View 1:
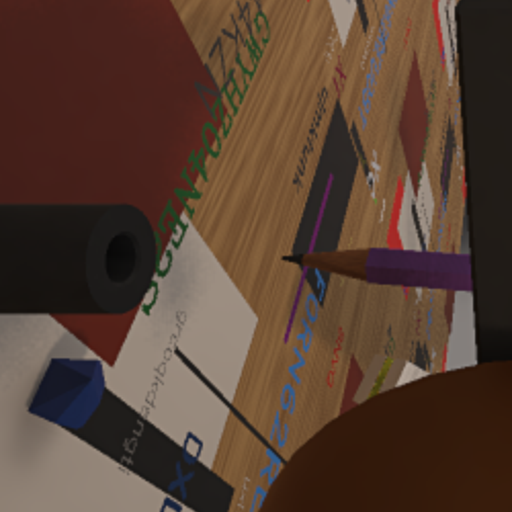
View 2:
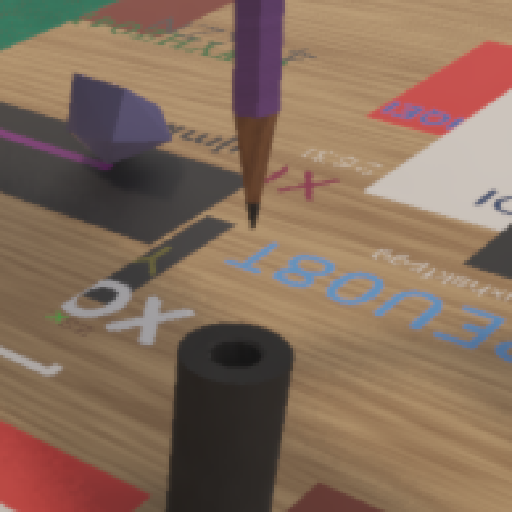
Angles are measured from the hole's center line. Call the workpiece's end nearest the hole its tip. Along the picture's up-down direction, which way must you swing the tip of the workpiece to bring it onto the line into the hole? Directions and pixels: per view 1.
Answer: Downward

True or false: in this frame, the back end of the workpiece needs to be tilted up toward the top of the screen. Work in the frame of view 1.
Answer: True

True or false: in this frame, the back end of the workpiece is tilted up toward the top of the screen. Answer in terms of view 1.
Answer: False

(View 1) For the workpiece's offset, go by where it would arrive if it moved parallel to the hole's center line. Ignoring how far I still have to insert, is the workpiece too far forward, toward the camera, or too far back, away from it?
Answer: It's too far back.

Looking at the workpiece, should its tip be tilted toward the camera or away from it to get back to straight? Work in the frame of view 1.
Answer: toward

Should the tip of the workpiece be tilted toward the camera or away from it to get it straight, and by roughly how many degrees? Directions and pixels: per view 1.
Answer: Toward the camera, 5°
